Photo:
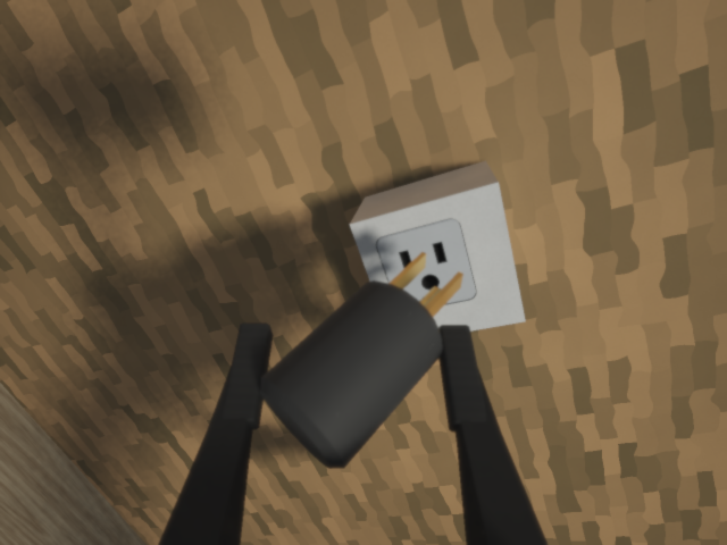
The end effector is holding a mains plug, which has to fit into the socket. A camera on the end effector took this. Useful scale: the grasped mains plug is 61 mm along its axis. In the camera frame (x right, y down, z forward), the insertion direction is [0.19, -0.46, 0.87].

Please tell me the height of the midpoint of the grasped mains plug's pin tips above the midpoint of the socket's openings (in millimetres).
27
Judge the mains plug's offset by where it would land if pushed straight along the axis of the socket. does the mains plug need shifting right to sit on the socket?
no
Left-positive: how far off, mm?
-5 mm
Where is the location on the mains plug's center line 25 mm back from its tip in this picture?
(388, 332)
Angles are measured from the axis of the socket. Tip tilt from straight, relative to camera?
20.5° toward the camera.
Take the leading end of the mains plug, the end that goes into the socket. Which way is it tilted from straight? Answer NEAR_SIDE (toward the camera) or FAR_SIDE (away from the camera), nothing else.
NEAR_SIDE
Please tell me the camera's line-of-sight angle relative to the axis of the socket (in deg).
25.3
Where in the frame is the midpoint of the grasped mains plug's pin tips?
(440, 279)
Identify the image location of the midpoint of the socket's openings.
(426, 269)
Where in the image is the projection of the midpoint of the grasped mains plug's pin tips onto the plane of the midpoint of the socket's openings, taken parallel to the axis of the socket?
(439, 247)
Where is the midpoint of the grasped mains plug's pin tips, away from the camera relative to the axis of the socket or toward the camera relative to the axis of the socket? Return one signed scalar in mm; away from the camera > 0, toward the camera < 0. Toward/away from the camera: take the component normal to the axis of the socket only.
-9
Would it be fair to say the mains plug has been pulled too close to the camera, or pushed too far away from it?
pulled
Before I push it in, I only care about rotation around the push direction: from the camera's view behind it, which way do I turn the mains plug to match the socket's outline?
Counterclockwise
